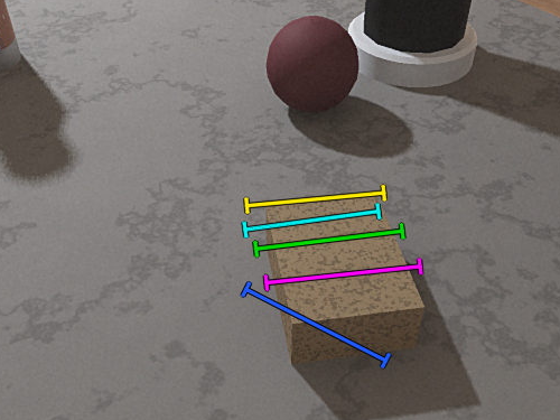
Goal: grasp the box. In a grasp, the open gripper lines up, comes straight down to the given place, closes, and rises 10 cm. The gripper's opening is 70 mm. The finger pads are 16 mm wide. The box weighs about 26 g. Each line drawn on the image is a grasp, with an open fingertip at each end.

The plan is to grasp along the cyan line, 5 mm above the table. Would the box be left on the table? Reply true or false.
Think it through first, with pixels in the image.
Open fingertips: [245, 229] and [378, 211]
Way in: clear.
Between the pads: nothing. They close 2 mm to the side of it.
Answer: true
